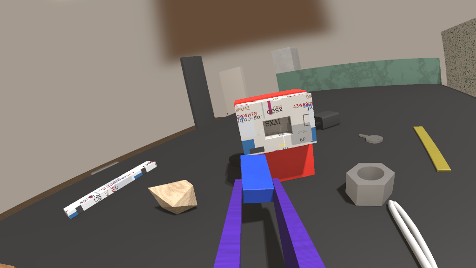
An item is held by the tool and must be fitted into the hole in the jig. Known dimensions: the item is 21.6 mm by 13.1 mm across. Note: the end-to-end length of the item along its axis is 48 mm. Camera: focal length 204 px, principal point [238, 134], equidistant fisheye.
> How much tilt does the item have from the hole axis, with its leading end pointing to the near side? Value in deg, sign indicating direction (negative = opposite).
9

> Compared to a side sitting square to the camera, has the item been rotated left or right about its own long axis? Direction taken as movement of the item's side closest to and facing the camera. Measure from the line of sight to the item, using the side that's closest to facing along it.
right

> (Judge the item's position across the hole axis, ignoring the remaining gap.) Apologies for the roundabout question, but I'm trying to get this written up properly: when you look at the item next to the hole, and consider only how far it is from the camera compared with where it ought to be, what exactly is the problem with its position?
It's too far from the camera

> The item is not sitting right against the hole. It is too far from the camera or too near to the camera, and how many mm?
Too far from the camera, by 20.7 mm.

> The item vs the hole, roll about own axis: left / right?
right

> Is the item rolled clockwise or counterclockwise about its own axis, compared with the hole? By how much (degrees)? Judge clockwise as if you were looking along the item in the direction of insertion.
10 deg clockwise

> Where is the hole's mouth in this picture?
[277, 127]

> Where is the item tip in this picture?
[252, 160]

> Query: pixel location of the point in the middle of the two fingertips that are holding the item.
[256, 184]

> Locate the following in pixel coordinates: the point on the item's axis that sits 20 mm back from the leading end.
[254, 173]

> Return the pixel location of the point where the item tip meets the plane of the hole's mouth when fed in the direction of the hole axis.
[252, 159]

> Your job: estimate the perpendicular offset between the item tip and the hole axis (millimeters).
36.8
